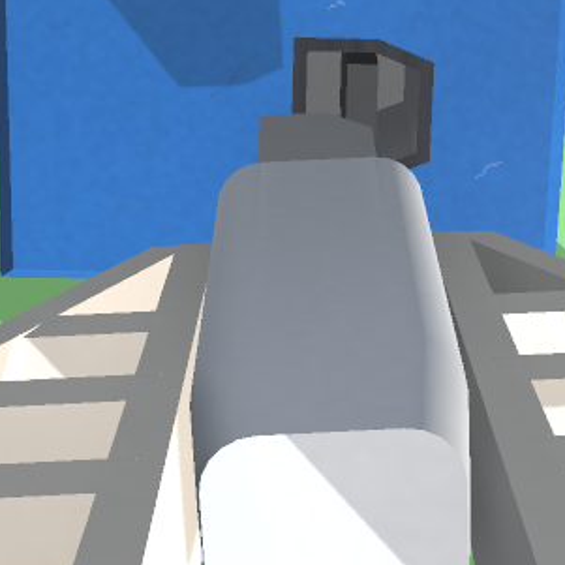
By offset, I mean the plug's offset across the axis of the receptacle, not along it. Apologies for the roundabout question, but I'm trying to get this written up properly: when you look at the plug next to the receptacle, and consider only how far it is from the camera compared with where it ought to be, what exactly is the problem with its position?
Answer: It's too far from the camera
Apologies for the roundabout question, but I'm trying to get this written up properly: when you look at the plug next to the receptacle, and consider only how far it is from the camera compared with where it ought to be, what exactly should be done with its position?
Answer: Move it closer to the camera
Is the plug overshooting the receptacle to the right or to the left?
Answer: left
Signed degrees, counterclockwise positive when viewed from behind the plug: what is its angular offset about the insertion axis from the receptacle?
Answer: +4
